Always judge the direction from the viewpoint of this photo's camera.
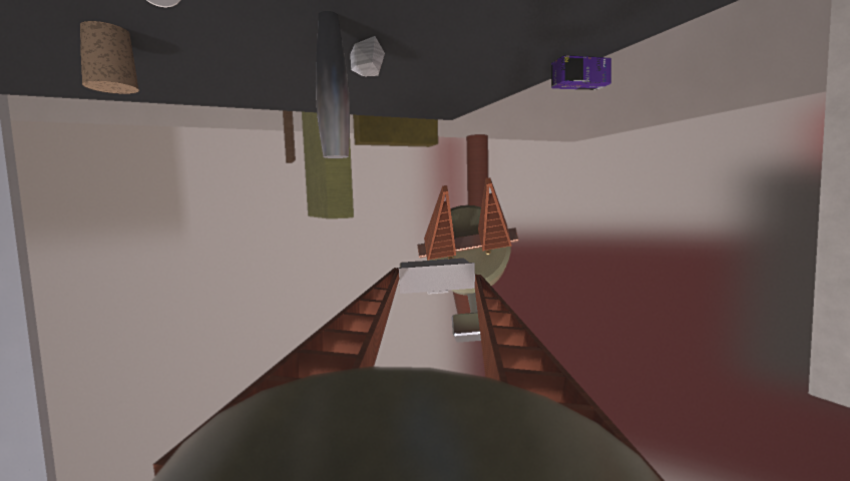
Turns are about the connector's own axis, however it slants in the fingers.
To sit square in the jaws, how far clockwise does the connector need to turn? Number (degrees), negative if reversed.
8
